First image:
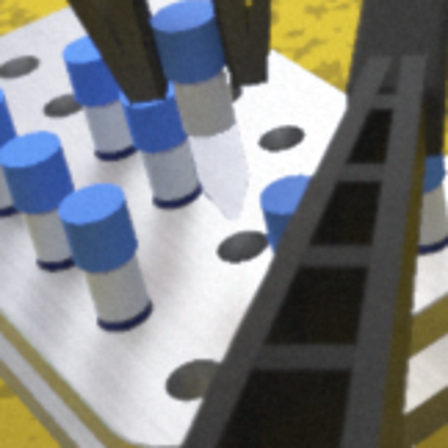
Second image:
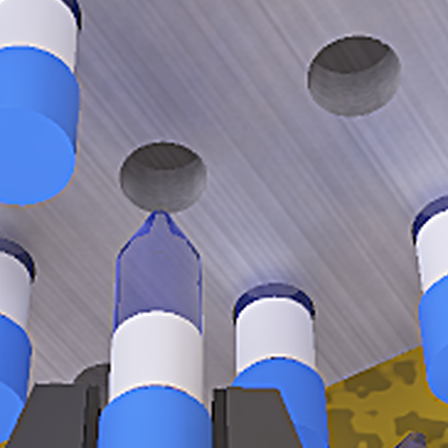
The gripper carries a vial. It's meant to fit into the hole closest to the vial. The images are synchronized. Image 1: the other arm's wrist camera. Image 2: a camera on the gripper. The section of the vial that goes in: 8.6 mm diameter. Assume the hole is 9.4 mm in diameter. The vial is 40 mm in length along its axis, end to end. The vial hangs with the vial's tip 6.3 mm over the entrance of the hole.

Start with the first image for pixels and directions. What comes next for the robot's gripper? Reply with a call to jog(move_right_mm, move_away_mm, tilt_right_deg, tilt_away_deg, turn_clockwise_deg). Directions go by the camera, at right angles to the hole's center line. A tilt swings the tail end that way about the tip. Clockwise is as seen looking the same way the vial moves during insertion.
jog(0.3, 0.2, 0, 0, 0)
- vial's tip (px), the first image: (233, 217)
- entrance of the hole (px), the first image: (243, 246)
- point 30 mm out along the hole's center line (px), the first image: (206, 99)
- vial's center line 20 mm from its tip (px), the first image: (209, 119)
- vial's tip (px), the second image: (160, 218)
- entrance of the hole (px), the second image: (163, 178)
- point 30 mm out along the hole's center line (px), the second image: (159, 376)
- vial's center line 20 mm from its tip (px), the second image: (157, 350)
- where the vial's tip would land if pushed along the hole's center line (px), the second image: (160, 180)
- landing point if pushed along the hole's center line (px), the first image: (241, 247)
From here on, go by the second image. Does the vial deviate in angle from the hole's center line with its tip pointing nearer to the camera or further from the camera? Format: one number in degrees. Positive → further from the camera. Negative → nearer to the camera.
0
